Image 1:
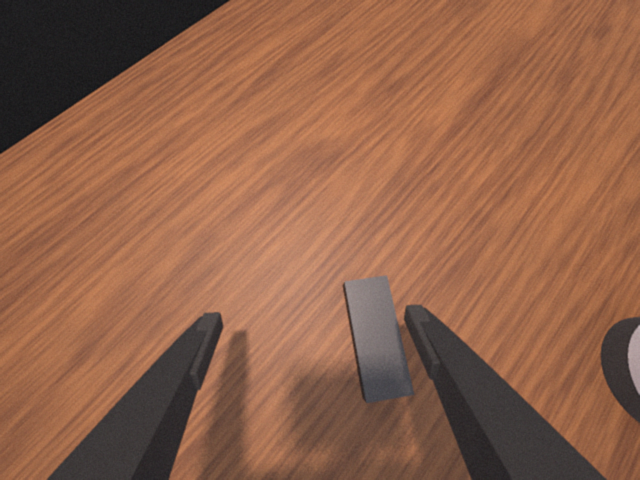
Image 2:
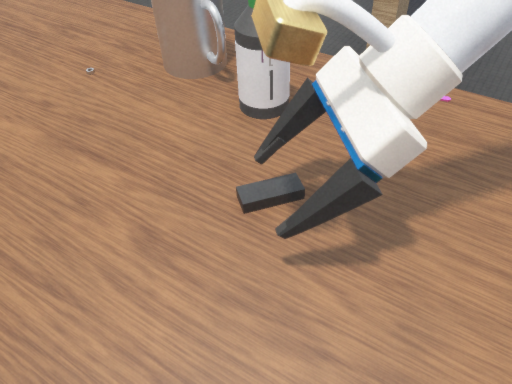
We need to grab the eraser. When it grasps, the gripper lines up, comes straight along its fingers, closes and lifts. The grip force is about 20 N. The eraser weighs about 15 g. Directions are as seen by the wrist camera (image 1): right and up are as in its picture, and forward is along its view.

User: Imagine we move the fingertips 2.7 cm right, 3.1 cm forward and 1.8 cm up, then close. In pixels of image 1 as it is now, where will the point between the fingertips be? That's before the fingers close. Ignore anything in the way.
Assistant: (363, 267)

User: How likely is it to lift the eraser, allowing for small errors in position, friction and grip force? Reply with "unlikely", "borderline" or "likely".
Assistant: unlikely
